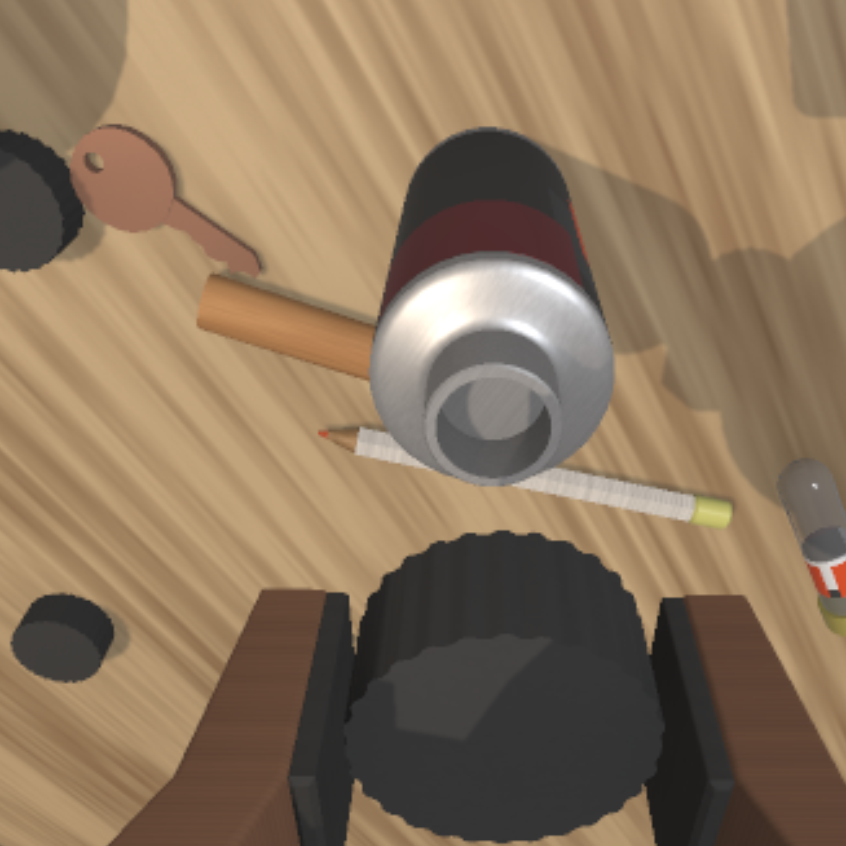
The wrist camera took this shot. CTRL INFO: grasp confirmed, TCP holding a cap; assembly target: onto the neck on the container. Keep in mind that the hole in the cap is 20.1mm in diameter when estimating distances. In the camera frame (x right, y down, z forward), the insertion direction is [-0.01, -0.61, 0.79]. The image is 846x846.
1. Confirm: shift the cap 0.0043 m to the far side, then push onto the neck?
Yes. It's already straight, so go ahead.

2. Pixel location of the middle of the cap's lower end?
[500, 642]

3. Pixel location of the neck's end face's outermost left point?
[422, 431]

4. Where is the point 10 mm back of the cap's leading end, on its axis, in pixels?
[503, 729]

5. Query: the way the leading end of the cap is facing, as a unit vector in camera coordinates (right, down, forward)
[-0.01, -0.61, 0.79]

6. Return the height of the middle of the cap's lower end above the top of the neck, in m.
0.0449 m

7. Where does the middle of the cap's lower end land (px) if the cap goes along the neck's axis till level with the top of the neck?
[493, 401]

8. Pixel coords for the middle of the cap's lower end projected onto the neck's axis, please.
[500, 675]
